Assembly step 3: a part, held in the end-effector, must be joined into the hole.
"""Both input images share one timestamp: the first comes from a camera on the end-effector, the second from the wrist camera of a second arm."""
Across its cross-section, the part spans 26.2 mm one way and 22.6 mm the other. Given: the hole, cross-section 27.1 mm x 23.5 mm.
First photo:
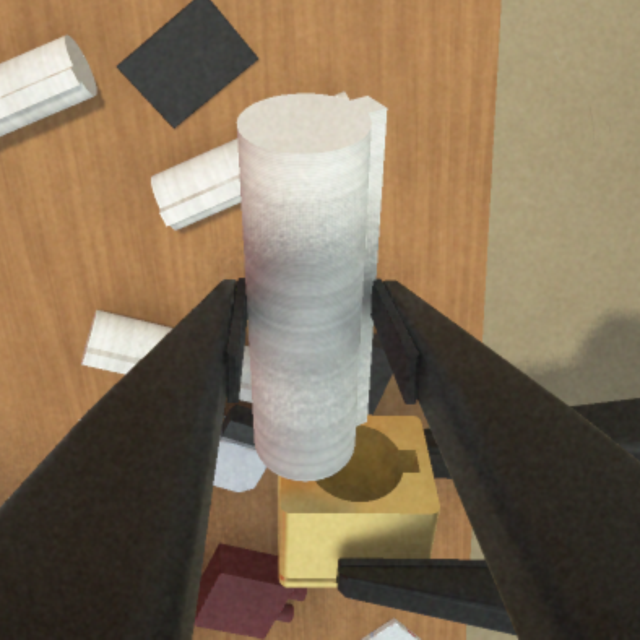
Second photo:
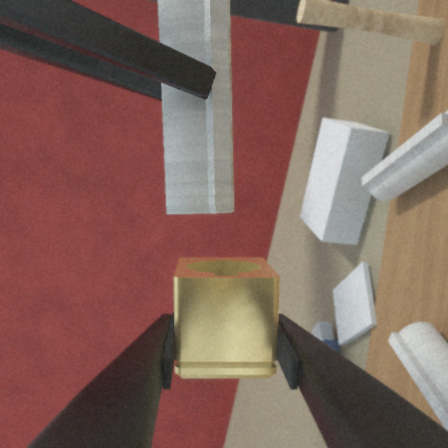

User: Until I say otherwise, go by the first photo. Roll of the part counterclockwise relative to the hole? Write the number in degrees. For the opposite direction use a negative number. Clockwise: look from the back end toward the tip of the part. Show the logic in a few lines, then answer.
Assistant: Across its tip, its midline runs from (252, 462) to (353, 415)
Matched to the hole, that would run from (246, 439) to (362, 437)
So it's rolled about 29° counterclockwise
=> +29
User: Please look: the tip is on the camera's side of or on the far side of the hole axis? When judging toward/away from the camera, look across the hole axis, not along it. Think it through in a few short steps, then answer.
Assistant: The first photo: tip at (304, 438), hole at (355, 461)
The second photo: tip at (200, 212), hole at (223, 266)
Let g be the gap along the axis, d the offset away from the first photo's camera, and s the offset to the right in the first photo
s ≈ -12.1 mm
In the first photo it looks 3.3 mm out along the axis: 0.65 g + 0.76 d + 0.04 s = 3.3
In the second photo it looks 17.9 mm out along the axis: 0.99 g - 0.01 d - 0.17 s = 17.9
Solving: g = 15.9 mm, d = -8.6 mm
=> Camera's side
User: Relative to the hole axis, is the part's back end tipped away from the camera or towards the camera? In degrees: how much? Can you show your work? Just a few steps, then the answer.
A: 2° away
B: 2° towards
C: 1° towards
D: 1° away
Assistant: If it were straight, the part would be seen about 42° from end-on
It's seen about 40° from end-on
Its back end leans 42 - 40 = 2° towards the camera, so its tip points away from the camera
=> B
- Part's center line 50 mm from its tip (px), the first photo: (304, 260)
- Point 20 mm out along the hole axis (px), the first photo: (360, 401)
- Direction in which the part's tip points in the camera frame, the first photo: [0.02, 0.84, 0.54]
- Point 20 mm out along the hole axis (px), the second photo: (224, 201)
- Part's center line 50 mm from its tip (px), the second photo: (195, 55)
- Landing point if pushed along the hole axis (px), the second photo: (200, 259)
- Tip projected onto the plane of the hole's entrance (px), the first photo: (302, 485)
